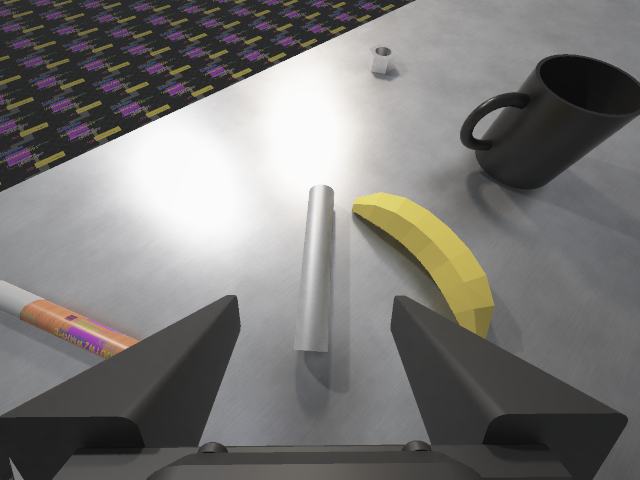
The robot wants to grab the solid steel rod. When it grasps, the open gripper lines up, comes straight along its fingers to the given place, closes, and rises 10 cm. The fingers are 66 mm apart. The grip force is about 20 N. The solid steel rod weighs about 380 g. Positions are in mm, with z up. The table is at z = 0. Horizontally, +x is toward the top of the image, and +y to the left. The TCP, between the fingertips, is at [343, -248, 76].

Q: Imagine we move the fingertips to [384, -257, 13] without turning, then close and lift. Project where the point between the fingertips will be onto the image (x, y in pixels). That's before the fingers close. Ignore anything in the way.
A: [328, 269]

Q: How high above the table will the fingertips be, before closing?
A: 13 mm

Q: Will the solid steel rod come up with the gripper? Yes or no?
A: Yes

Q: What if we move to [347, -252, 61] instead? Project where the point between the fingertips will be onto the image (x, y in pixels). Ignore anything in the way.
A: [323, 308]

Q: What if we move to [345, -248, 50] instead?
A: [316, 316]
